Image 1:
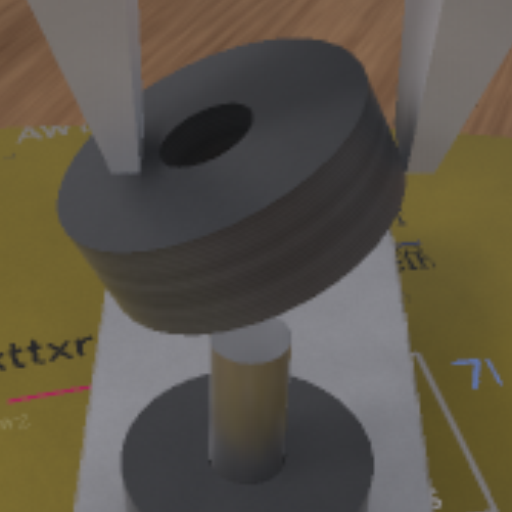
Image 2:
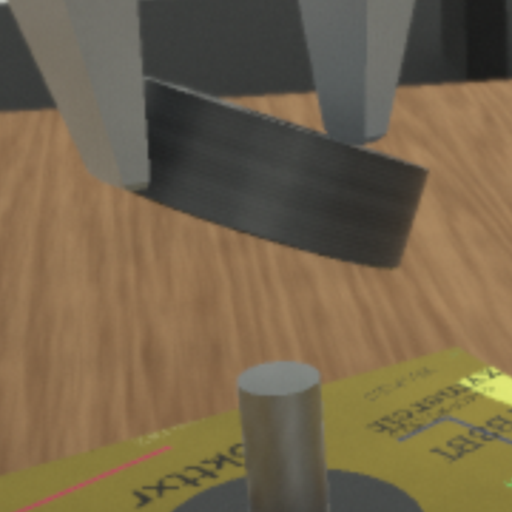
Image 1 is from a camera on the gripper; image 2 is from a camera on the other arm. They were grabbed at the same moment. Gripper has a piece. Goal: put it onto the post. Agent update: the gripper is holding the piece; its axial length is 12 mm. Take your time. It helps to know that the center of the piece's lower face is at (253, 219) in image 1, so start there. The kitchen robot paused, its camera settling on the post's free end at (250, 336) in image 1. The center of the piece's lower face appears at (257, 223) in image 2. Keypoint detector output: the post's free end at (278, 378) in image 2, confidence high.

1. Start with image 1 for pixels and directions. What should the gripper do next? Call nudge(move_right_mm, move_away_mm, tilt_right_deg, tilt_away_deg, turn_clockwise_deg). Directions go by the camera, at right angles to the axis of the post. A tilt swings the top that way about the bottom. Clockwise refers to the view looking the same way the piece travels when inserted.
nudge(0.0, 2.1, 25, 3, 0)

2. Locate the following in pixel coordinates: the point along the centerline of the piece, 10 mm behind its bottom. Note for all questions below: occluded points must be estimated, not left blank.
(212, 146)

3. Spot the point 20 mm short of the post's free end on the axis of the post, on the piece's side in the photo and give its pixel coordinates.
(254, 193)

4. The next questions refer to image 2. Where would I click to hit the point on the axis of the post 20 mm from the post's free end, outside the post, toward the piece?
(264, 212)

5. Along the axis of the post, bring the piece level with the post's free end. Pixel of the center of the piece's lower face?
(270, 371)

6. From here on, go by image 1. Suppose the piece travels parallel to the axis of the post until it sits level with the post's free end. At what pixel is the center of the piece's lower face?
(250, 348)

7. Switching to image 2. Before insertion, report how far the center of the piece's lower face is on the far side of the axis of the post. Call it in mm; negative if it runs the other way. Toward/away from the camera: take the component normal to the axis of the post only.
+2.0

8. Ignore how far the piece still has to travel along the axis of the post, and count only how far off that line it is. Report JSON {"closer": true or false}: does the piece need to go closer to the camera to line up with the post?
{"closer": true}
